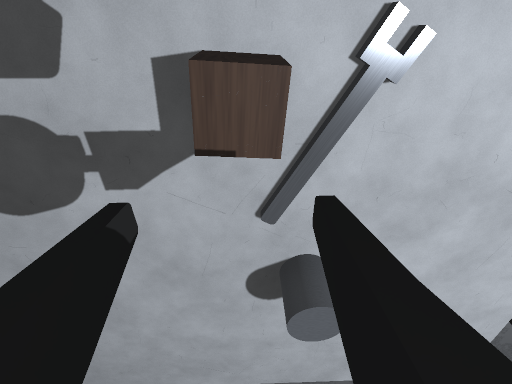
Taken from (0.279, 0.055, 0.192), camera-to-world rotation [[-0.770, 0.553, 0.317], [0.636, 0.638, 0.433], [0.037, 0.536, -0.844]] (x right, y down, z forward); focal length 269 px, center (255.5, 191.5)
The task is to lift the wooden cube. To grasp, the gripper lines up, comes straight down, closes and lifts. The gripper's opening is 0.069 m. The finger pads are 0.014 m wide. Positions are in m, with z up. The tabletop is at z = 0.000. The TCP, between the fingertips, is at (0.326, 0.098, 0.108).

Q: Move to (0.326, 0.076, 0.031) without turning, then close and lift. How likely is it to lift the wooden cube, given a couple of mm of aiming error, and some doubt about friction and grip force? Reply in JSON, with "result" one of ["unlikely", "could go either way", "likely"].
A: {"result": "unlikely"}

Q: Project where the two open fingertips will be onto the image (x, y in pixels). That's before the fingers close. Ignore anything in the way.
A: (149, 114) and (265, 111)

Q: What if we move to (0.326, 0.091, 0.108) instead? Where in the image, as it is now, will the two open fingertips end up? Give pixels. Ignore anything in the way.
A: (120, 205) and (304, 199)

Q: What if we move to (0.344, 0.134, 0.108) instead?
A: (174, 282) and (323, 276)

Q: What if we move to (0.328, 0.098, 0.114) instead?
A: (125, 230) and (311, 223)
